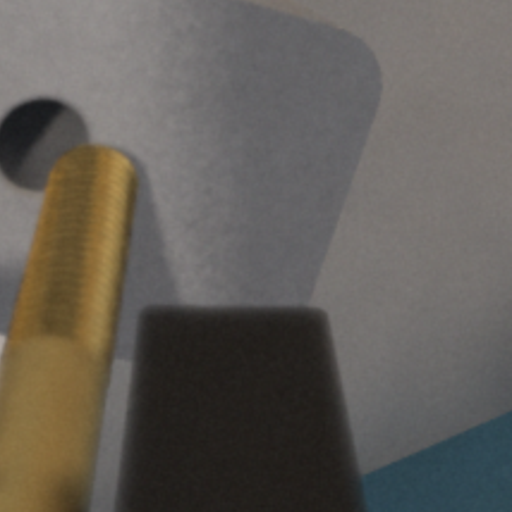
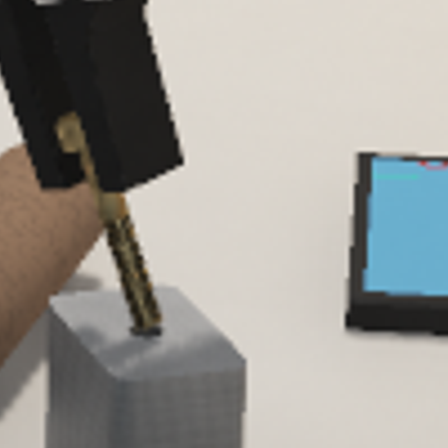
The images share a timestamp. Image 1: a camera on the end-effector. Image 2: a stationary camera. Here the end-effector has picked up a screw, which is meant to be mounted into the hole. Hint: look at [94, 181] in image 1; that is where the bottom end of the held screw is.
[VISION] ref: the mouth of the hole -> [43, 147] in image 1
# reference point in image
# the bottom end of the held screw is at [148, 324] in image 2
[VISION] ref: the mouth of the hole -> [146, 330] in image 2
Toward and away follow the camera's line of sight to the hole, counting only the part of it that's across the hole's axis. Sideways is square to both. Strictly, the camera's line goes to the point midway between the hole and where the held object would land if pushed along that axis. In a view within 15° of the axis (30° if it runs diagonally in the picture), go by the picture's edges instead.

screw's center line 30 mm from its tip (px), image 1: [32, 480]
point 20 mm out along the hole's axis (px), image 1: [97, 248]
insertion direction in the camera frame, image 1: [-0.26, -0.24, 0.93]
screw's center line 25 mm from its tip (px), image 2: [110, 202]
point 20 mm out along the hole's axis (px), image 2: [149, 232]
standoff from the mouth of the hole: 2.6 mm
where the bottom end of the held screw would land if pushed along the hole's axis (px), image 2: [148, 337]
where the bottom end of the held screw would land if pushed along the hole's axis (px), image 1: [87, 169]
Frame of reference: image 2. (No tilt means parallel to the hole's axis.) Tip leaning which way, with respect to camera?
Toward the camera.
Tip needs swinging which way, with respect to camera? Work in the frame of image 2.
Away from the camera.
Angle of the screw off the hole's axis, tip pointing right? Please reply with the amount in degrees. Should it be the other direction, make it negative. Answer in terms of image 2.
+19
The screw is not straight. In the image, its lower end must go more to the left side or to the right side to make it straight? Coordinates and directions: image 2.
left
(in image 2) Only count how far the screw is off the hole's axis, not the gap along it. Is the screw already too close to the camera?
Yes
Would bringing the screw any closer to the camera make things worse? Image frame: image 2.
Yes
